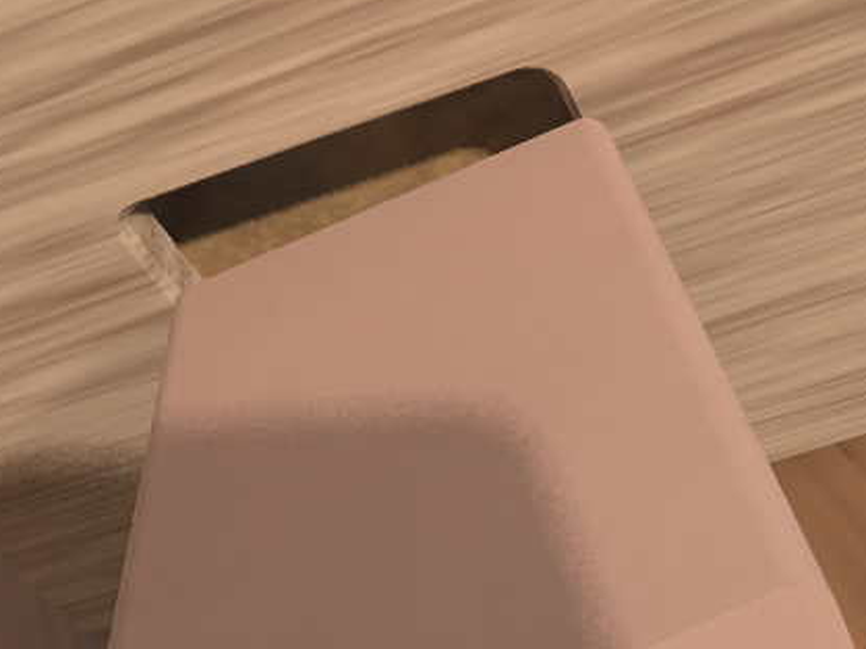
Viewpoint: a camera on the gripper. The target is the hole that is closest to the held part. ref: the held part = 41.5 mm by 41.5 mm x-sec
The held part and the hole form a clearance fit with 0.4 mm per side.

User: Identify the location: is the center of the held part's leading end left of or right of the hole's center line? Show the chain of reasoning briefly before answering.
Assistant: Leading end at (473, 383), hole at (421, 294)
Gap along the axis ≈ 9.7 mm
Pushed straight in, it lands at (470, 305)
Its miss has a component of 48.2 px right
Scale that way ≈ 10.19 px/mm
Offset = 48.2 / 10.19 = 4.7 mm
Answer: Right
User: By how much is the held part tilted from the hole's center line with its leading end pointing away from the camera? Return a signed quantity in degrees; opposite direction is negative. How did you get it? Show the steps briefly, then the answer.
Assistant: If it were straight, the held part would be seen about 50° from end-on
It's seen about 34° from end-on
Its tail end leans 50 - 34 = 16° towards the camera, so its leading end points away from the camera
Answer: 16
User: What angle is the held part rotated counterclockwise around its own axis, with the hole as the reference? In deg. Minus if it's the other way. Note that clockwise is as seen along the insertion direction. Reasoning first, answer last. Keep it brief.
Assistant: Across its leading end, its midline runs from (268, 473) to (677, 295)
Matched to the hole, that would run from (270, 476) to (675, 291)
So it's rolled about 1° clockwise
Answer: -1
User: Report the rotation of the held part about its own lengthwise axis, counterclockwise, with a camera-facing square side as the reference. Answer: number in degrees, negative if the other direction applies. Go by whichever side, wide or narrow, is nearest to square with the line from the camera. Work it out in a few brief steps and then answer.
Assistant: Across its leading end, its midline runs from (268, 473) to (677, 295)
Square to the camera, that would run from (250, 429) to (688, 339)
So it's rolled about 14° counterclockwise
Answer: 14
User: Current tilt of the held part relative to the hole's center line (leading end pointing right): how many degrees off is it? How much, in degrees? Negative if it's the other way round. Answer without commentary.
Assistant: -4
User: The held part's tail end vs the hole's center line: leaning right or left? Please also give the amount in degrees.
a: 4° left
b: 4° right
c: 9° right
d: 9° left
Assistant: b
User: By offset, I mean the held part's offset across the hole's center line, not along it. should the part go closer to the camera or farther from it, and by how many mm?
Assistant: closer to the camera, 1.8 mm
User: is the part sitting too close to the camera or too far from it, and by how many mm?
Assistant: too far from the camera, 1.8 mm
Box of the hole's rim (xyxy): [115, 67, 689, 476]
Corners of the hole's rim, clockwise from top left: (115, 218), (545, 67), (689, 361), (322, 476)
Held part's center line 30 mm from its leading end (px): (514, 616)
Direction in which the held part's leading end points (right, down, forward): [-0.16, -0.32, 0.93]
